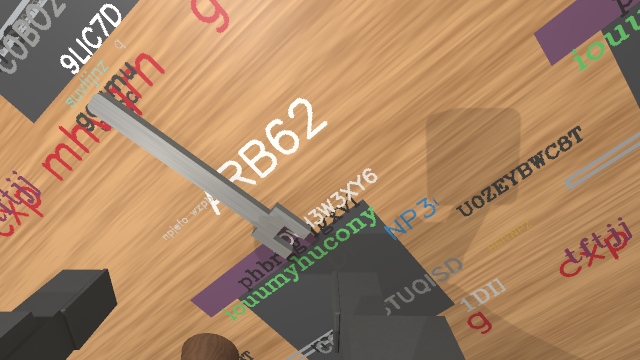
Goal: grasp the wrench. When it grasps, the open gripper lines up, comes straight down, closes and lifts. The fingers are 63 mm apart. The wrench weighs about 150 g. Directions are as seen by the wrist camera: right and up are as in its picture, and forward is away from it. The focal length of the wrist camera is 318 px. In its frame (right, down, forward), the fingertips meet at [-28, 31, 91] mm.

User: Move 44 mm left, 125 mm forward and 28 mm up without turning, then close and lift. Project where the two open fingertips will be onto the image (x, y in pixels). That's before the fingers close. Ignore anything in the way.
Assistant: [168, 184] and [260, 184]

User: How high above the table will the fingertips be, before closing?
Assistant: 5 mm

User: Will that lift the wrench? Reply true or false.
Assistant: true

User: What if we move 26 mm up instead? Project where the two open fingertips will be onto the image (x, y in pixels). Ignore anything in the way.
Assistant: [113, 196] and [332, 198]
